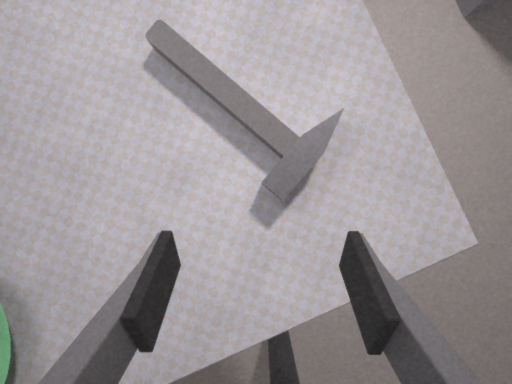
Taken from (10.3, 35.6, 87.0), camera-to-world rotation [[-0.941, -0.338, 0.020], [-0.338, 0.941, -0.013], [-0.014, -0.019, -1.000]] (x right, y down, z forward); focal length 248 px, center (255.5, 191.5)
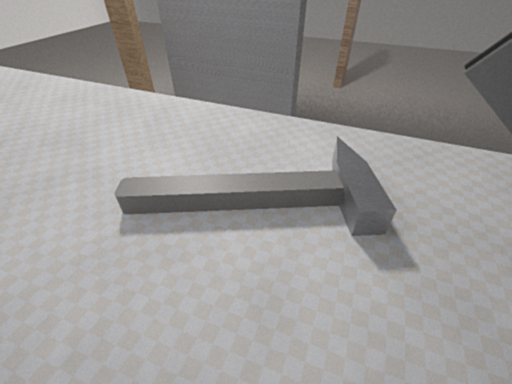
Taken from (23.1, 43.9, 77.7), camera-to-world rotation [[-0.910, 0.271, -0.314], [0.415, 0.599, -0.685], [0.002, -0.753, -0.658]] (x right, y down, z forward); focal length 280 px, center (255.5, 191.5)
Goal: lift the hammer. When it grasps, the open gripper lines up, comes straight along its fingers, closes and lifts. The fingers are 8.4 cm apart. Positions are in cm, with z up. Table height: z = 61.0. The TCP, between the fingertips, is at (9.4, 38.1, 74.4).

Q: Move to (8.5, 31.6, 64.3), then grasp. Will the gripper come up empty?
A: Yes

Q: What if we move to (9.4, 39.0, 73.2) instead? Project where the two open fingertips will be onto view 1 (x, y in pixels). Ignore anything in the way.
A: (178, 259) and (330, 260)

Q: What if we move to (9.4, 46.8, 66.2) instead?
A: (174, 326) and (274, 327)
